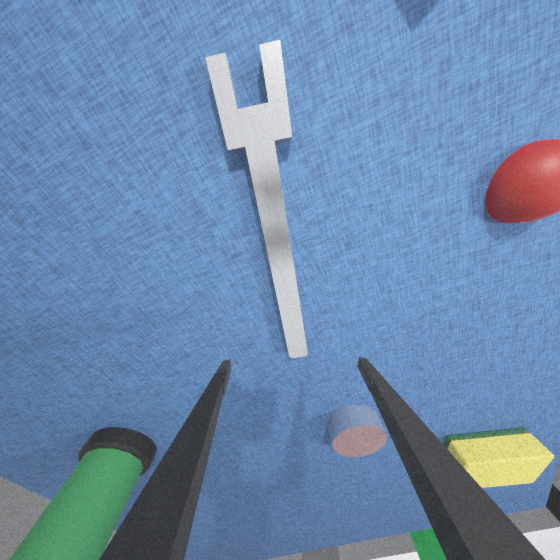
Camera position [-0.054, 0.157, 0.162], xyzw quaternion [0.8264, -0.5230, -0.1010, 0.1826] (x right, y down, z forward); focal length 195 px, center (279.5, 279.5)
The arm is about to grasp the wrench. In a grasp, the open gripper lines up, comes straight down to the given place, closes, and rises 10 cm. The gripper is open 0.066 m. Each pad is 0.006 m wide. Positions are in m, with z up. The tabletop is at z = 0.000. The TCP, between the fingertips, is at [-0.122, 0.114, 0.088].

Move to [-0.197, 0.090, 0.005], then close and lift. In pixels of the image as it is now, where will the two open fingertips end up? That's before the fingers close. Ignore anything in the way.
[243, 355] and [305, 354]

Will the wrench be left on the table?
Yes.

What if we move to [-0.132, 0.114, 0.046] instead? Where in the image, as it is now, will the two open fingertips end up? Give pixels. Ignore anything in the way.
[238, 327] and [328, 326]

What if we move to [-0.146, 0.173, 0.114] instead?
[44, 415] and [222, 412]

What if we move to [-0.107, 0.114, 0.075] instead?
[245, 326] and [365, 324]
